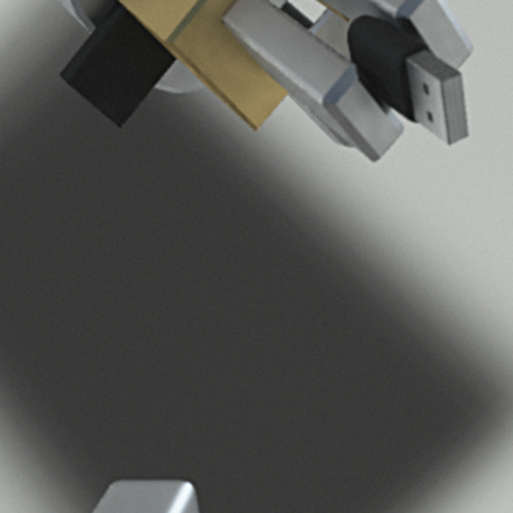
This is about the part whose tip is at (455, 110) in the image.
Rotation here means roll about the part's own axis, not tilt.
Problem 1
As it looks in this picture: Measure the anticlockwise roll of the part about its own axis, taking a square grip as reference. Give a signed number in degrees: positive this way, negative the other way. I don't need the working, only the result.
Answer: -27
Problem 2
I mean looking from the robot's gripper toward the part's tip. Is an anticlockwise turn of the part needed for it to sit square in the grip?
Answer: No
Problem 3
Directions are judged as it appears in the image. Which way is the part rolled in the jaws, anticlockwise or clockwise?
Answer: Clockwise
